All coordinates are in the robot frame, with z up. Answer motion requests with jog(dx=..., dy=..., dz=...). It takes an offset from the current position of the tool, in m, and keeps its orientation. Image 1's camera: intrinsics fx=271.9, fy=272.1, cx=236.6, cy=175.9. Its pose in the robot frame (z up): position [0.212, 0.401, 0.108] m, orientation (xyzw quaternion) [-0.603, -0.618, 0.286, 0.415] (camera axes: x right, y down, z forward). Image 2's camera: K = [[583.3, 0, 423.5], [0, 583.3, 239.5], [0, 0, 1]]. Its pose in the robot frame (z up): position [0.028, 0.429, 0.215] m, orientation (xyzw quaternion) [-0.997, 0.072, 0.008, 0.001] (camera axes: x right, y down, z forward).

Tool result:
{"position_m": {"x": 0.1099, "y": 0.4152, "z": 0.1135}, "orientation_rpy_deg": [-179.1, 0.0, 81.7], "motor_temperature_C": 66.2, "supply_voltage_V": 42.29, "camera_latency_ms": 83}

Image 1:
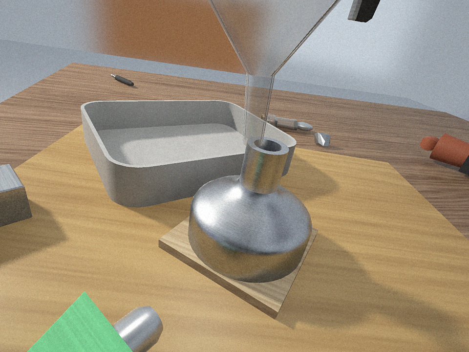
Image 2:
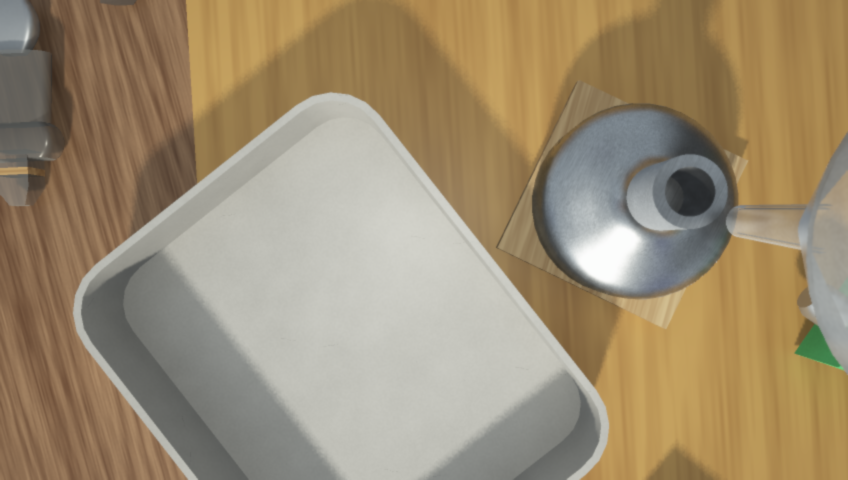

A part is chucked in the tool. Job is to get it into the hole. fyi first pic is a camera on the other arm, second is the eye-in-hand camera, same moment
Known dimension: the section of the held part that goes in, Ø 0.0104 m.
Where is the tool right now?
{"x": 0.1099, "y": 0.4152, "z": 0.1135}
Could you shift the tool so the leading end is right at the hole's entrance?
jog(dx=-0.0100, dy=0.0095, dz=-0.0042)
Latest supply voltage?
42.29 V
